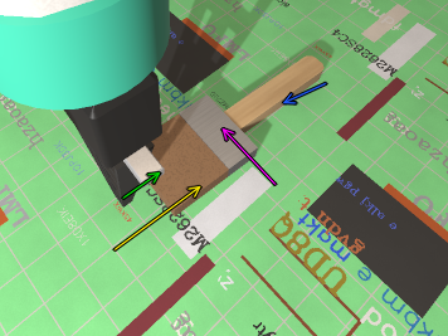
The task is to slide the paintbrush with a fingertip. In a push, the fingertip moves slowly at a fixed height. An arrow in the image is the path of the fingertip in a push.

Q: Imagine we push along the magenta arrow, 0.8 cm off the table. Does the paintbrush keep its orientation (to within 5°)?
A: Yes.
